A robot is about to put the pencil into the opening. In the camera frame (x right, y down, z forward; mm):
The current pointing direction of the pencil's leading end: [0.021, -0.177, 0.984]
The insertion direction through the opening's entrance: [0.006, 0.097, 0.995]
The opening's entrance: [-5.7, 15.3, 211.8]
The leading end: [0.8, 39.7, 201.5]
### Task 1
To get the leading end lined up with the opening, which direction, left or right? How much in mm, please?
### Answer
6.6 mm left

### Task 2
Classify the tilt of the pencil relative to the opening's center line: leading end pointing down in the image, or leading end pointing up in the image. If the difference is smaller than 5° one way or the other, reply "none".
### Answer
up

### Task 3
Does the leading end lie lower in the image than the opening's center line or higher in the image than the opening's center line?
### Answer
lower

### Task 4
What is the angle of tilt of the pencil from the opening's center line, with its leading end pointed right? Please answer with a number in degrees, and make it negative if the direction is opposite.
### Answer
1
